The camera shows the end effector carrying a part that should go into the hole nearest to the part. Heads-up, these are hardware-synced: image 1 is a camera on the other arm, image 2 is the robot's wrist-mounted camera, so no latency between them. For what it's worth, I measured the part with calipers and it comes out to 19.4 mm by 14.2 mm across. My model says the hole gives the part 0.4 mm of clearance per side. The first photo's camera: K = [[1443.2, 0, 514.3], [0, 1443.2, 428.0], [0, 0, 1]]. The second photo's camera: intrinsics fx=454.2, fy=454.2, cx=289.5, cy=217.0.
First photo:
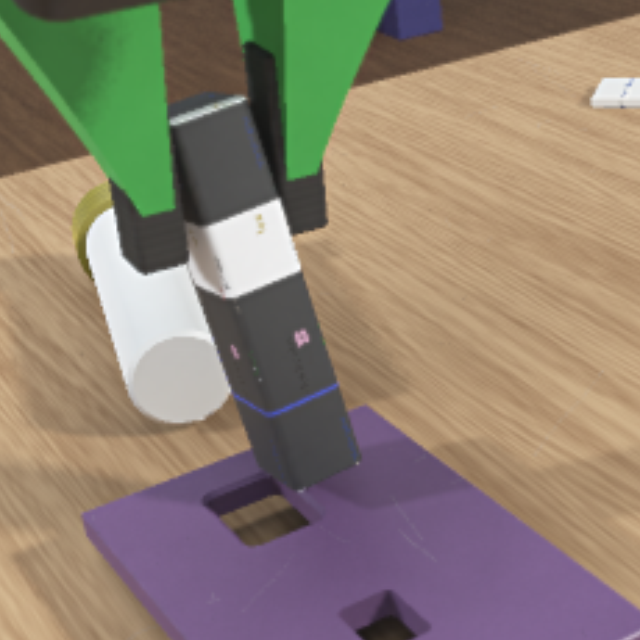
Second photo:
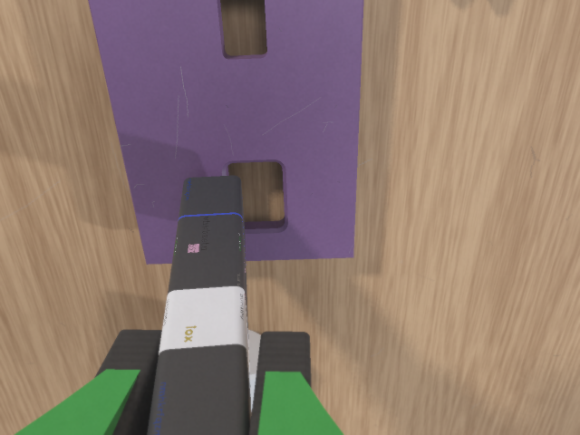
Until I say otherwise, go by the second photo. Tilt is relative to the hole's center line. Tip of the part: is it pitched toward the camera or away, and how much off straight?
Toward, 8.8°
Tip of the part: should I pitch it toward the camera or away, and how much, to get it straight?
Away, 8.8°
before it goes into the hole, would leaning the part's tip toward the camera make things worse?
yes
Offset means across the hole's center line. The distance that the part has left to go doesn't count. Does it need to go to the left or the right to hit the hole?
right
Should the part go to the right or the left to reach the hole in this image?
The right
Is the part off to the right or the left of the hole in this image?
The left
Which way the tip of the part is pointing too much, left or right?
It points too much to the left.
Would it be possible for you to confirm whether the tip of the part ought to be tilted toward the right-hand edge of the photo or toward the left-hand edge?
It ought to be tilted toward the right-hand edge.
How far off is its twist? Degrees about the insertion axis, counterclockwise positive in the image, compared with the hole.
-1.8
